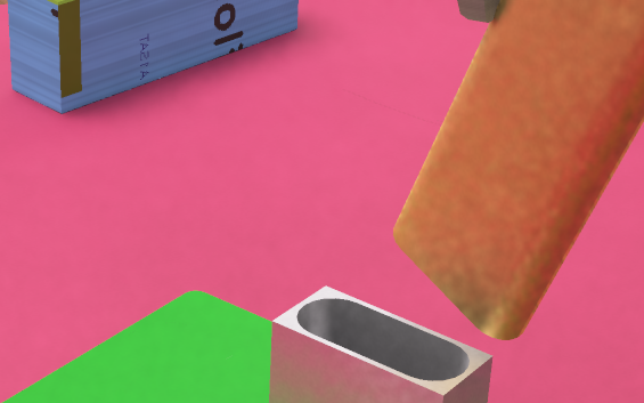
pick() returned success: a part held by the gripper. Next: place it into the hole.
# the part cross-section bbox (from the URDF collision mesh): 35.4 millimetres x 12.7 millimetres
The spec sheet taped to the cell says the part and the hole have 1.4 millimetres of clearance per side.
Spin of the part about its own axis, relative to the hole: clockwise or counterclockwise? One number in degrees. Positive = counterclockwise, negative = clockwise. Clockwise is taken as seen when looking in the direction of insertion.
-10
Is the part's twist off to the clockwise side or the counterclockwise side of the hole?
clockwise
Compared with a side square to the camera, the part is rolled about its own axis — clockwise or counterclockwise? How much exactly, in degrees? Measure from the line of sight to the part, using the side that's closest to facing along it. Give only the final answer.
clockwise, 27 degrees
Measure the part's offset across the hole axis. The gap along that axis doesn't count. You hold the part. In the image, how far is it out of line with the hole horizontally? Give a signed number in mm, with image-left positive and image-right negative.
-14 mm
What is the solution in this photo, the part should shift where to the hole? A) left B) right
A
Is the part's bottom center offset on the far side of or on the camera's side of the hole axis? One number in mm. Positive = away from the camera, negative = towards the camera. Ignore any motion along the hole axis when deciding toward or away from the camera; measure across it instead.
12
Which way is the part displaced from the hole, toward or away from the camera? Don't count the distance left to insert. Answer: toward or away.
away
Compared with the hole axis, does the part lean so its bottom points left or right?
left
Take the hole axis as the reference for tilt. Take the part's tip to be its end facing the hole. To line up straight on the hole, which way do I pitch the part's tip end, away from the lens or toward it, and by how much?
Toward the lens, 13°
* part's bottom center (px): (459, 277)
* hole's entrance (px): (382, 338)
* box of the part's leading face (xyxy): [393, 217, 525, 339]
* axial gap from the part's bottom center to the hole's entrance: 8 mm
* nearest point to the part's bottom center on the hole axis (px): (385, 302)
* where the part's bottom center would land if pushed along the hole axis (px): (455, 312)
